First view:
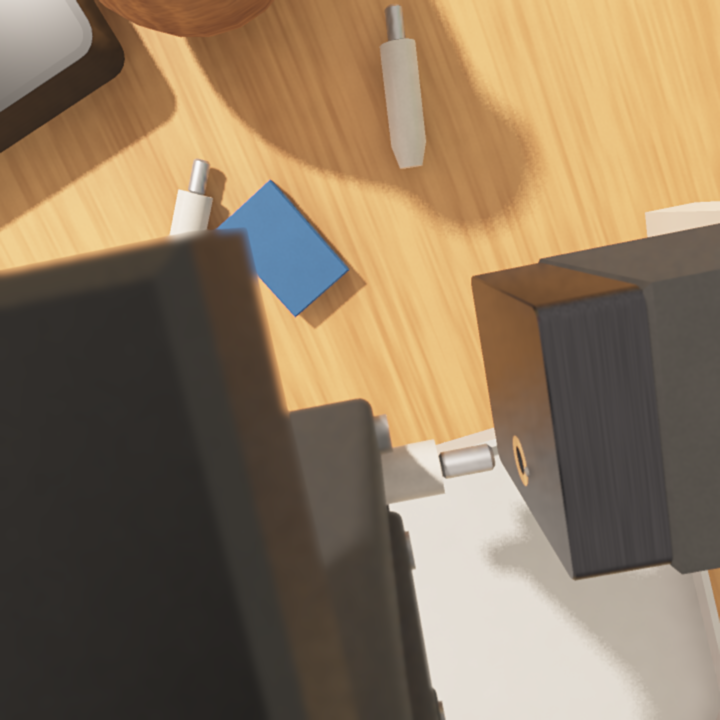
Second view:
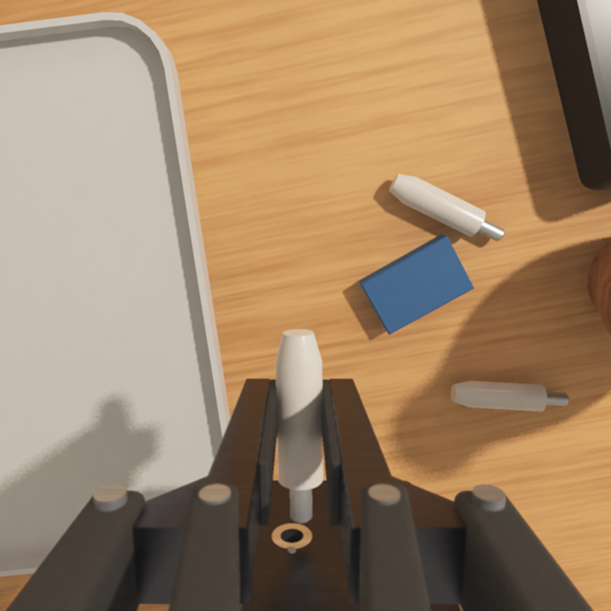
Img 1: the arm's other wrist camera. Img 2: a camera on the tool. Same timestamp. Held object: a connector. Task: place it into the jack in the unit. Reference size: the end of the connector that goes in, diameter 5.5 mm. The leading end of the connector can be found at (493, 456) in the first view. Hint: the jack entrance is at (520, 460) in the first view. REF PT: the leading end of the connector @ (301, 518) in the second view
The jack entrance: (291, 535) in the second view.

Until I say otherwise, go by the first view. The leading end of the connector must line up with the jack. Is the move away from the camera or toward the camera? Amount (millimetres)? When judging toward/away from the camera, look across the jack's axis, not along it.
away, 2 mm

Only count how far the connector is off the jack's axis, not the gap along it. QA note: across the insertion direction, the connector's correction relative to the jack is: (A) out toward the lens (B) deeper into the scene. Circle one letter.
B

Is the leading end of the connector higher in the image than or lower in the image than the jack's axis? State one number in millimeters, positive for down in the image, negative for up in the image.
-2

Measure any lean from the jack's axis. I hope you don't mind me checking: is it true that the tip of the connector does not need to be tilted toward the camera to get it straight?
Yes
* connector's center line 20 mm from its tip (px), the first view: (395, 474)
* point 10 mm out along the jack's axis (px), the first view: (471, 469)
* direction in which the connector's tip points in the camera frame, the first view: [0.98, -0.20, -0.07]
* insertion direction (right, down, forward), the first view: [0.98, -0.19, -0.04]
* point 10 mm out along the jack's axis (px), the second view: (291, 500)
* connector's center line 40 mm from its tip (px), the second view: (298, 365)
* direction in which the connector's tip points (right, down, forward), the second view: [0.02, 0.98, 0.18]
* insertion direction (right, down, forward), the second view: [0.00, 0.98, 0.20]
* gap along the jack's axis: 5 mm
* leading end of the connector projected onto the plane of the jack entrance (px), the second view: (301, 538)
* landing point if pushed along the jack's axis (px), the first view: (519, 451)

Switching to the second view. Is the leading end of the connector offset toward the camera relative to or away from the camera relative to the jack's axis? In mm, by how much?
toward, 1 mm

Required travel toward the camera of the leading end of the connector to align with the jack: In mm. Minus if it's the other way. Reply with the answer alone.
-1

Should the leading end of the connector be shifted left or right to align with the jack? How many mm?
left, 2 mm
